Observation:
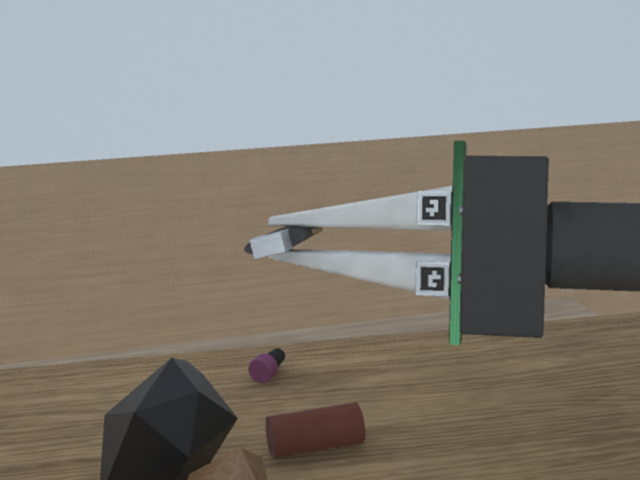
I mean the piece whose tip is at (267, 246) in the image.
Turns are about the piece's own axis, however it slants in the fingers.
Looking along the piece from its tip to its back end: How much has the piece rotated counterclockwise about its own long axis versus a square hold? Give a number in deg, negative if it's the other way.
15

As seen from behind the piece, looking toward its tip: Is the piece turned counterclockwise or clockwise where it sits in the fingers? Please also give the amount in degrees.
15° clockwise

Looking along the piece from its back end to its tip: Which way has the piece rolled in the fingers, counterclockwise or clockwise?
Clockwise
